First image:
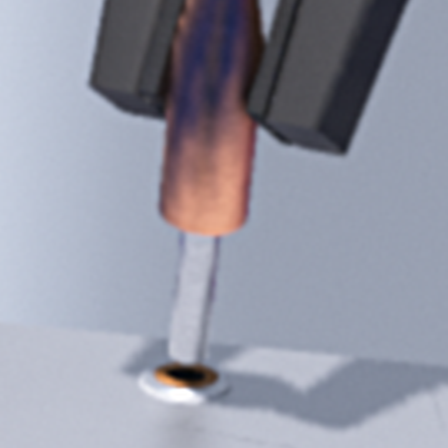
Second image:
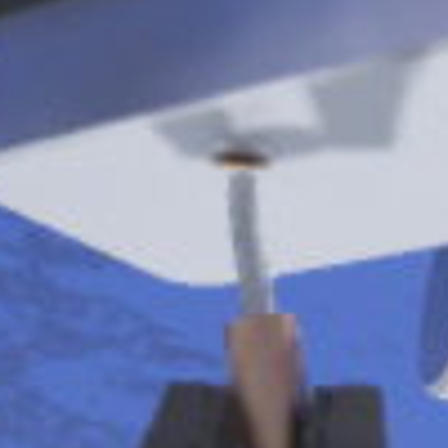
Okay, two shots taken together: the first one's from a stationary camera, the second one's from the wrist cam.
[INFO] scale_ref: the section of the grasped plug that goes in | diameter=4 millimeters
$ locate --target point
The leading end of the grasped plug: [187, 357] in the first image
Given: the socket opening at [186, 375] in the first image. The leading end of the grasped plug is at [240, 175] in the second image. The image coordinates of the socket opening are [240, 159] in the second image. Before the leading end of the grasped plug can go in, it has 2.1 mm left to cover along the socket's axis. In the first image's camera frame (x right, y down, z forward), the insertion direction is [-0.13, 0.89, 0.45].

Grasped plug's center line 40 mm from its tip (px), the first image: [223, 17]
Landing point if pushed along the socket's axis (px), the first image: [186, 375]
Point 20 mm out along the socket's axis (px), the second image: [235, 318]
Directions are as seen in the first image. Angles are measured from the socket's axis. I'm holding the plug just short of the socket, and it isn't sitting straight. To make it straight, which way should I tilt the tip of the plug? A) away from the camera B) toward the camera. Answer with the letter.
B
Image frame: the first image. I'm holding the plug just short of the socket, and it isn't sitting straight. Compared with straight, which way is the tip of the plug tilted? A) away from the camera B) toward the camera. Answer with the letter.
A
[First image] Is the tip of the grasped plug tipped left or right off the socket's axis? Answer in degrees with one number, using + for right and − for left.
-3
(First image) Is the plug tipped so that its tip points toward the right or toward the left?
Its tip points toward the left.
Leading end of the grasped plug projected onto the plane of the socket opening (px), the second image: [240, 159]
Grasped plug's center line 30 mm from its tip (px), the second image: [274, 421]
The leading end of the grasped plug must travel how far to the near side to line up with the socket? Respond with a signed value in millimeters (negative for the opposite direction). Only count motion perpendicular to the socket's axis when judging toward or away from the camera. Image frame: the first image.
0.0
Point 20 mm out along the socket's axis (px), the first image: [195, 196]
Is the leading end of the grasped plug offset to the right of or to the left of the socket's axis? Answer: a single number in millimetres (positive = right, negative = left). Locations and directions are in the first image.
0.1
